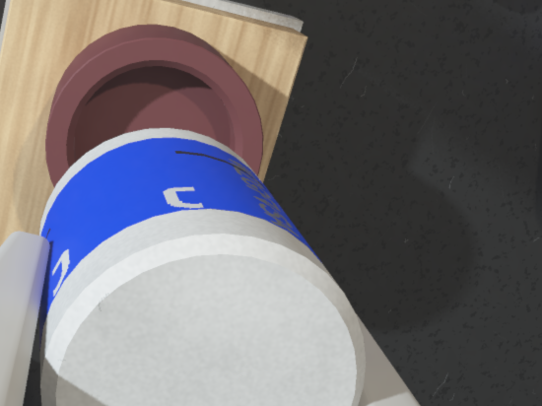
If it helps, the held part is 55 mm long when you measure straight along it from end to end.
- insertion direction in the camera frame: [-0.05, -0.36, 0.93]
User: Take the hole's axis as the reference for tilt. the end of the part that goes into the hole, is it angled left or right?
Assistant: left
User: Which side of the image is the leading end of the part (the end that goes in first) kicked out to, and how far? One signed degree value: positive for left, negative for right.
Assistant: 4°
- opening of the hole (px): (155, 149)
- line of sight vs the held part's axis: 24 degrees
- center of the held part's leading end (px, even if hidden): (156, 239)
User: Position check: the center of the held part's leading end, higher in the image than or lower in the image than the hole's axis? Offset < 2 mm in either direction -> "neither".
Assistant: higher
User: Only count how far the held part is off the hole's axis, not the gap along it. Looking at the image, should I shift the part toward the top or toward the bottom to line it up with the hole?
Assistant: Shift it toward the bottom of the image.
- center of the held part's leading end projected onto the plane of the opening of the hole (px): (136, 132)
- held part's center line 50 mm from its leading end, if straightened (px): (180, 364)
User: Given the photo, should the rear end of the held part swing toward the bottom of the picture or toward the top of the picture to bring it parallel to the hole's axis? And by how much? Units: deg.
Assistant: up, 2 degrees
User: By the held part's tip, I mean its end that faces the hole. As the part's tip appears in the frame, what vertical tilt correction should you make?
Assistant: Tip tilted down
